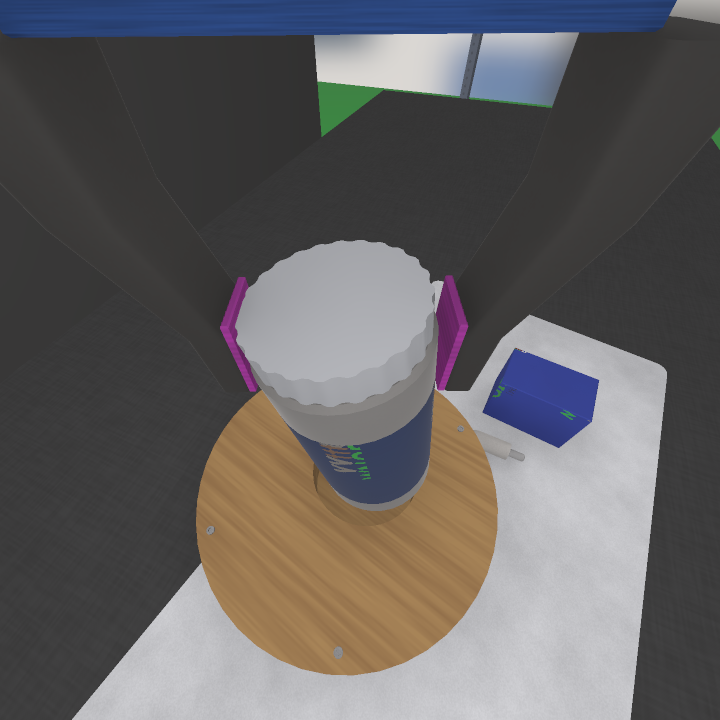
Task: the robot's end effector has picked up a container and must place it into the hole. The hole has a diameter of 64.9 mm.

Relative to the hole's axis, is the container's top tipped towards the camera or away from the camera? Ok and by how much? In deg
towards, 1°
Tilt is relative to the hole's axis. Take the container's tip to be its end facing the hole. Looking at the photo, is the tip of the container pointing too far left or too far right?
It's pointing too far right.
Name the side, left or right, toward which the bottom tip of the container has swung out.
right
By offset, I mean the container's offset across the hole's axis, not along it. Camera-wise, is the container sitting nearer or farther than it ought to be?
farther
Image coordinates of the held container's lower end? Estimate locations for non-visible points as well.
(375, 456)
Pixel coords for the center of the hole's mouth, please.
(365, 468)
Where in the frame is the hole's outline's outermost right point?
(418, 474)
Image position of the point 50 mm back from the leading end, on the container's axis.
(364, 417)
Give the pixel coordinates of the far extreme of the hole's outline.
(370, 421)
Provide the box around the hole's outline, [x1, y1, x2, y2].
[313, 421, 418, 526]
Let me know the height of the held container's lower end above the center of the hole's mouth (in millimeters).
11 mm
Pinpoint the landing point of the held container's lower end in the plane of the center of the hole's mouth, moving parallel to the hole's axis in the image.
(375, 462)
